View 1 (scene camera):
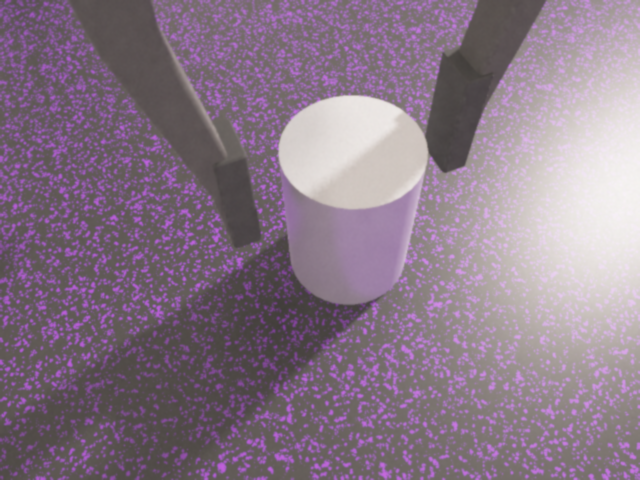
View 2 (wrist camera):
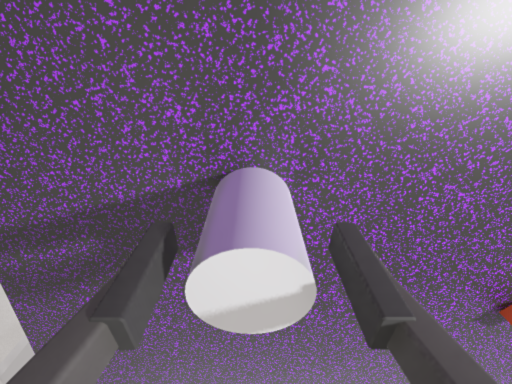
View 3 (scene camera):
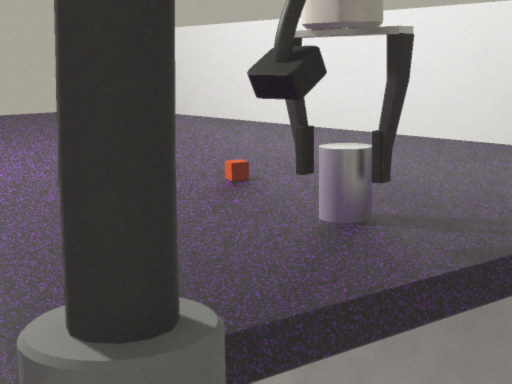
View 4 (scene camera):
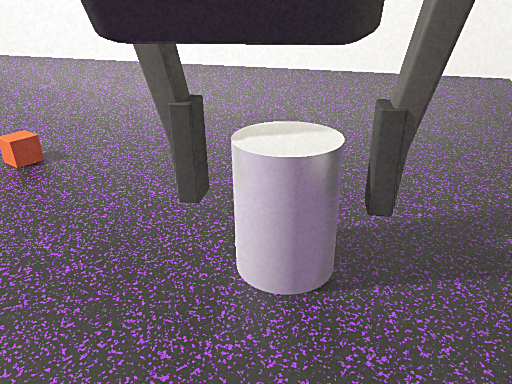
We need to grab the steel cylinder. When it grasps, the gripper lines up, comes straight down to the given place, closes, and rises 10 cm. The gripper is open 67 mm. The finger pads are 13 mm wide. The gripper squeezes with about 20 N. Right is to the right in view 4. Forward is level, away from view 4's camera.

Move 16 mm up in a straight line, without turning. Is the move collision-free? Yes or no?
Yes
